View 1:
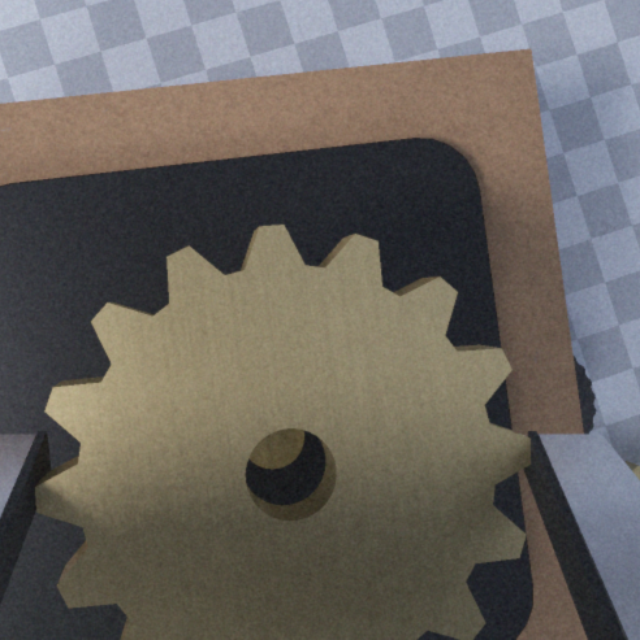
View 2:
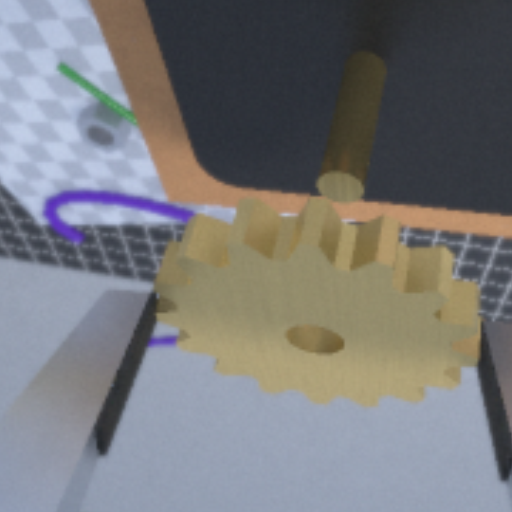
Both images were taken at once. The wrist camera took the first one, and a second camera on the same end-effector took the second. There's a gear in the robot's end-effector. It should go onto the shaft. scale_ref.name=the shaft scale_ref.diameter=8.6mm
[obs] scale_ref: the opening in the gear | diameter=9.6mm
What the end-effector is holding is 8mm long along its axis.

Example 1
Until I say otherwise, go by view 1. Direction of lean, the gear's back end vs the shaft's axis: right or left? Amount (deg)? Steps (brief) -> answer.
Leading end at (283, 462)
10 mm back along its center line: (293, 478)
If it were straight, that would be at (293, 478)
The difference has a component of 0.0 px left
At about 9.68 px/mm, that's 0.0 / 9.68 = 0.0 mm
Its back end leans asin(0.0 / 10) = 0° that way
Answer: 0 degrees
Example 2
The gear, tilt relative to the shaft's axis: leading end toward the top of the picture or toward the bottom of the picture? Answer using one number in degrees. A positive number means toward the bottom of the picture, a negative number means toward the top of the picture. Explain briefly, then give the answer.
Leading end at (283, 462)
10 mm back along its center line: (293, 478)
If it were straight, that would be at (293, 478)
The difference has a component of 0.0 px toward the bottom of the picture
At about 9.81 px/mm, that's 0.0 / 9.81 = 0.0 mm
Its back end leans asin(0.0 / 10) = 0° that way
Answer: 0
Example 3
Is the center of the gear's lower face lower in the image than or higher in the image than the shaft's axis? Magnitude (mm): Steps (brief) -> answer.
Leading end at (283, 462), shaft at (272, 437)
Gap along the axis ≈ 23.5 mm
Pushed straight on, it lands at (265, 433)
Its miss has a component of 3.8 px toward the top of the picture
Scale that way ≈ 7.39 px/mm
Offset = 3.8 / 7.39 = 0.5 mm
Answer: higher, 0.5 mm
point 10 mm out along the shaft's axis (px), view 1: (280, 448)
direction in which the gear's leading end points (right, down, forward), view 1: [-0.11, 0.04, 0.99]
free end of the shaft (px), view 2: (340, 188)
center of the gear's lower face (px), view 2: (323, 299)
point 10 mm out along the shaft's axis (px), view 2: (331, 231)
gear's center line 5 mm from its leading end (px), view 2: (318, 325)
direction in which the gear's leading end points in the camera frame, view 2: [0.13, -0.85, 0.51]
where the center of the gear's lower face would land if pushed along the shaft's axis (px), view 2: (345, 190)
